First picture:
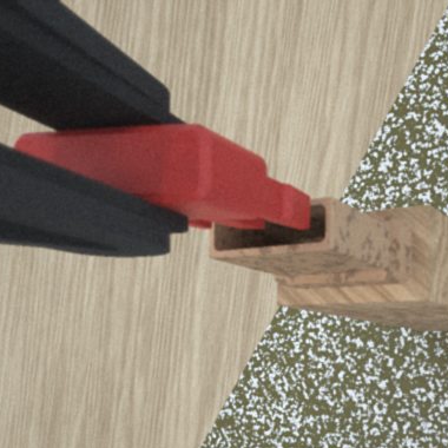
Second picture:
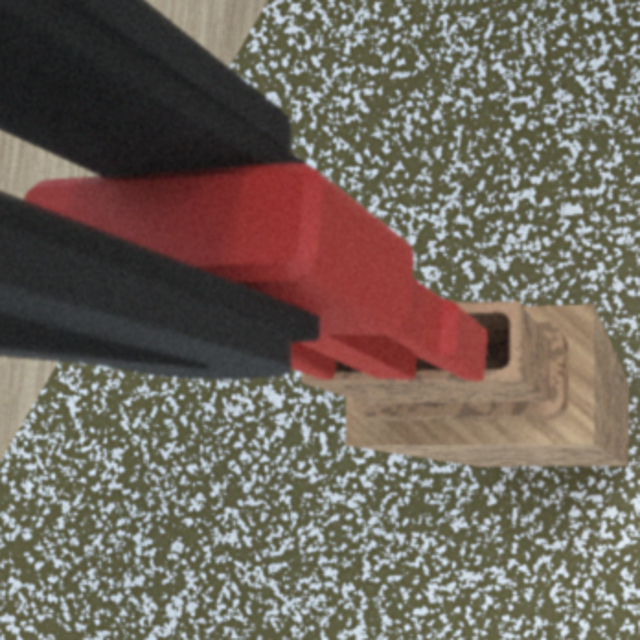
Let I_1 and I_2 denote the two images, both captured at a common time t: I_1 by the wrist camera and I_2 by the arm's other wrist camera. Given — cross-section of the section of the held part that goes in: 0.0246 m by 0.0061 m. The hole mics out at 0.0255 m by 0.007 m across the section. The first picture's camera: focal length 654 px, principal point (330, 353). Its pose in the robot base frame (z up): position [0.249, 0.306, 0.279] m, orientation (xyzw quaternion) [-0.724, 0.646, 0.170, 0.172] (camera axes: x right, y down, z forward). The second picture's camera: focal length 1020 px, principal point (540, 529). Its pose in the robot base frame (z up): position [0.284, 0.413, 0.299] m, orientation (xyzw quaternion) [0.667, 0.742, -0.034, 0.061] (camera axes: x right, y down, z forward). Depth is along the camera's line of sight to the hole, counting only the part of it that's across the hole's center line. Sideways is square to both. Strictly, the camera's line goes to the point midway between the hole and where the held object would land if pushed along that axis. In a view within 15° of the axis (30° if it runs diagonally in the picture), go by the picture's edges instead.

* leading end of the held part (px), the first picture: (253, 212)
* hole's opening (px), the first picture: (267, 228)
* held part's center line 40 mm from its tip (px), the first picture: (123, 171)
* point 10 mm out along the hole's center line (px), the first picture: (236, 217)
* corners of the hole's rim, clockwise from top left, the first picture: (214, 216), (326, 203), (325, 241), (213, 251)
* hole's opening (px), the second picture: (408, 342)
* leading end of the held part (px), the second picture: (400, 355)
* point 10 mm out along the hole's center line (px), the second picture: (385, 329)
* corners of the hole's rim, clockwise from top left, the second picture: (309, 316), (510, 311), (510, 369), (310, 372)
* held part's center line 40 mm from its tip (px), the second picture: (188, 241)
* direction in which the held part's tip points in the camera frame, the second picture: [0.31, 0.07, 0.95]
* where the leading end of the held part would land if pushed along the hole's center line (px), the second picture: (409, 360)
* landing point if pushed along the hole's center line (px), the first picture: (266, 217)

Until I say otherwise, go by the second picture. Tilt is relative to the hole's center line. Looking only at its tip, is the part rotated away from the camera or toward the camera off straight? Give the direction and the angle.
Toward the camera, 11.7°

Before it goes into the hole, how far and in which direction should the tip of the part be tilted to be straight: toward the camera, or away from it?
11.7° away from the camera

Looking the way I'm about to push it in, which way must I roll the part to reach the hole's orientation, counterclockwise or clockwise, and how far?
Counterclockwise, 3.2°.

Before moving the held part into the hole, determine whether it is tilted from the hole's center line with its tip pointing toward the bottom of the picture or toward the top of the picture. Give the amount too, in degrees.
down, 0.3°

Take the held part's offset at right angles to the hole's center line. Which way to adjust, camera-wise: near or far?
Far.

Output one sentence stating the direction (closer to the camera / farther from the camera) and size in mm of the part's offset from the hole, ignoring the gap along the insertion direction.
The part is 1 mm closer to the camera.

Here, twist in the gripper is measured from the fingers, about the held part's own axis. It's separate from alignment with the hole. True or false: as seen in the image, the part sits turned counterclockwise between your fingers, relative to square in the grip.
False

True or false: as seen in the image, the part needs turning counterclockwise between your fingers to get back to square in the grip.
True

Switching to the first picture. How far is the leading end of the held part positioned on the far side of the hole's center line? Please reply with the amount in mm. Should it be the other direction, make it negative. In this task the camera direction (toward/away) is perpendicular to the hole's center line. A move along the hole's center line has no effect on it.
1

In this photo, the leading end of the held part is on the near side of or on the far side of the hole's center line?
far side
